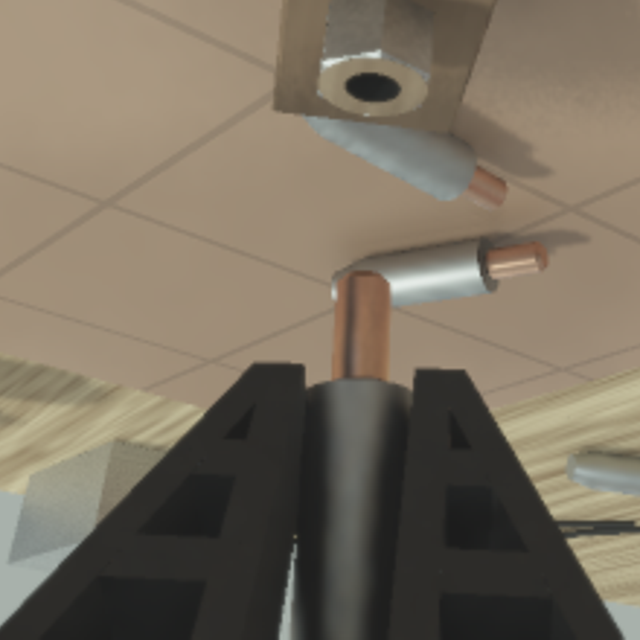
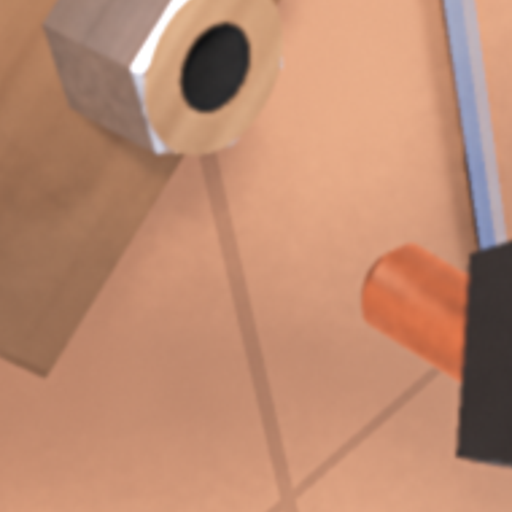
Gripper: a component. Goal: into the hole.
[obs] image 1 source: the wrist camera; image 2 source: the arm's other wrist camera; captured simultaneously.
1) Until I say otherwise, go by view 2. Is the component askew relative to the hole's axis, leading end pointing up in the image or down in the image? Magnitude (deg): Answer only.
Up, 3°
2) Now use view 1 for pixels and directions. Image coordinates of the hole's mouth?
(372, 87)
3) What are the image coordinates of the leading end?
(364, 277)
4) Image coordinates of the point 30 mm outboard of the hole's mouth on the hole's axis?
(344, 380)
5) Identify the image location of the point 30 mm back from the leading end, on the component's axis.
(349, 631)
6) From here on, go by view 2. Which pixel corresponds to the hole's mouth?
(215, 67)
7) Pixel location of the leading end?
(384, 279)
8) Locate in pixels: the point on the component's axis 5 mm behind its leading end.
(448, 318)
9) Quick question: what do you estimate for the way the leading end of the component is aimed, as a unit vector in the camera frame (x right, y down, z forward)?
[-0.79, -0.48, 0.39]
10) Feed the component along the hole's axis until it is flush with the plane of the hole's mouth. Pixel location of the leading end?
(172, 167)
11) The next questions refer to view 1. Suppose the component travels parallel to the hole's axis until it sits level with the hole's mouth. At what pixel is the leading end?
(378, 120)
